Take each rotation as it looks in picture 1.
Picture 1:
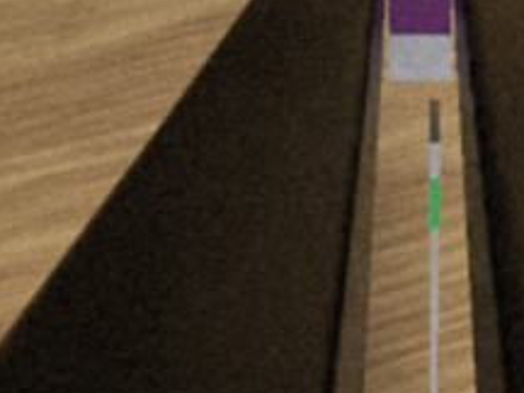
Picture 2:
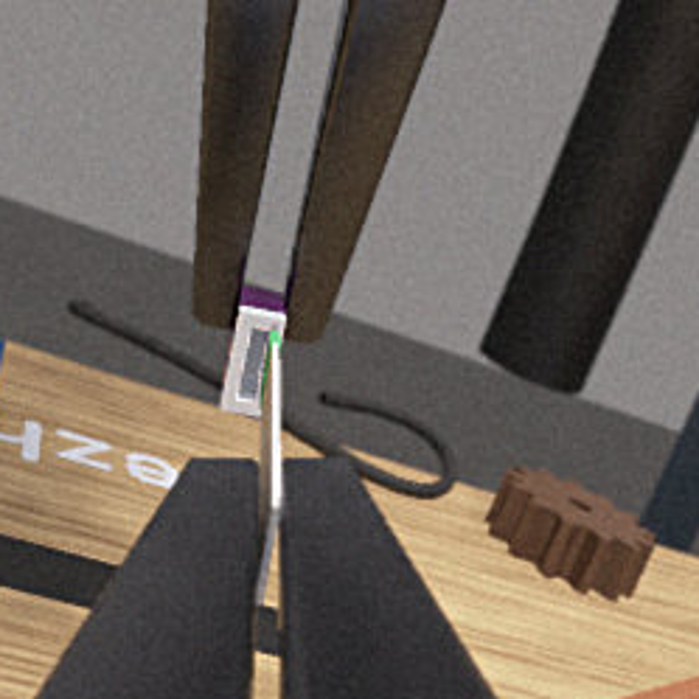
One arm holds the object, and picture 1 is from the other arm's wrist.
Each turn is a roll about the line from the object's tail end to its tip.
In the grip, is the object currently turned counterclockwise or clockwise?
Counterclockwise

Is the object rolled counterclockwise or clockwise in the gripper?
Counterclockwise
